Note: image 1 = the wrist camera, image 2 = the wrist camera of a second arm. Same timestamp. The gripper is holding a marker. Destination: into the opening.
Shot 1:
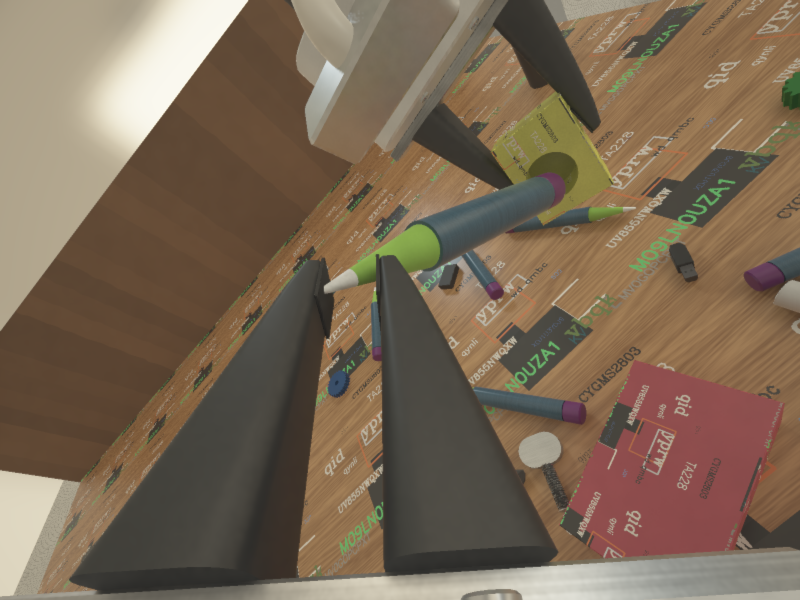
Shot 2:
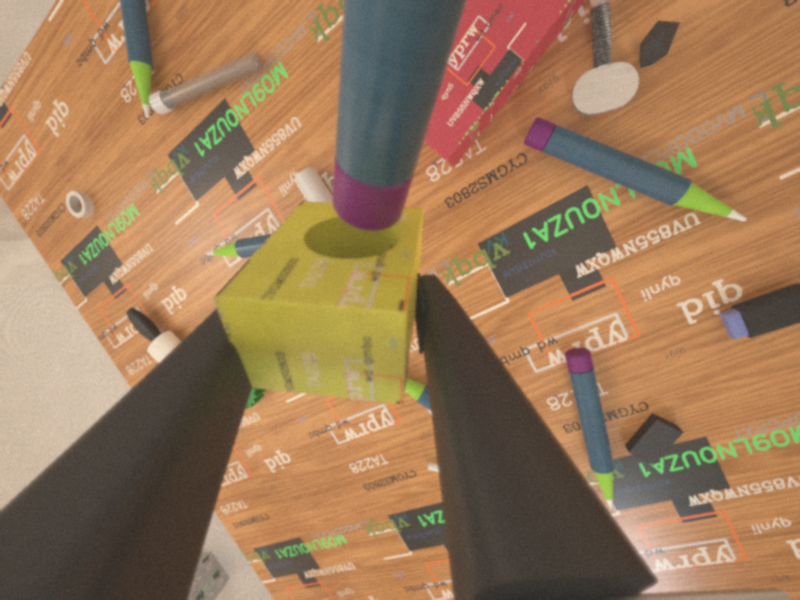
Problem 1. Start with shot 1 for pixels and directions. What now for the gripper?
Tilt the marker's rear end 22 degrees to the right and 11 degrees away from the viewer, pivoting on its leading end. Shift the marker 4.3 mm toward the viewer. Then slide it straight in.
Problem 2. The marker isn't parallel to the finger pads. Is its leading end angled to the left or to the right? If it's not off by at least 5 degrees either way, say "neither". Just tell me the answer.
right
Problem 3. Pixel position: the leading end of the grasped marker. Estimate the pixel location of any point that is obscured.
(548, 190)
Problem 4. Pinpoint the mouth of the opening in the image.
(551, 177)
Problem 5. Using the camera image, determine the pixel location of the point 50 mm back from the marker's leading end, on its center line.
(496, 213)
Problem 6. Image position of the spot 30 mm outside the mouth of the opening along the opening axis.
(551, 198)
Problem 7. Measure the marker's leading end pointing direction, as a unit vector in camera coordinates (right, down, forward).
[0.69, -0.40, 0.60]
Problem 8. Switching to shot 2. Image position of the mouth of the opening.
(353, 234)
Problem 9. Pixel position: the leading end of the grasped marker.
(367, 206)
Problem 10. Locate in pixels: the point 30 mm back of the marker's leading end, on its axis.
(392, 71)
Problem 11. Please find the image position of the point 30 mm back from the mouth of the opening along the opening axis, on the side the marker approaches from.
(341, 88)
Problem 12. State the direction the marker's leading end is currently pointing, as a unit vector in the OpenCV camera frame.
[-0.20, 0.48, 0.85]
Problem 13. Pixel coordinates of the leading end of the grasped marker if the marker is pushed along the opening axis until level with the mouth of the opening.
(368, 230)
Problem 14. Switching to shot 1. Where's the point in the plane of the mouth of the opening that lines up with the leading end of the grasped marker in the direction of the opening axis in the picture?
(548, 186)
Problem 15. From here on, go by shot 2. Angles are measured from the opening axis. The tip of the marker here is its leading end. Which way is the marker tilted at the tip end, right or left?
Left
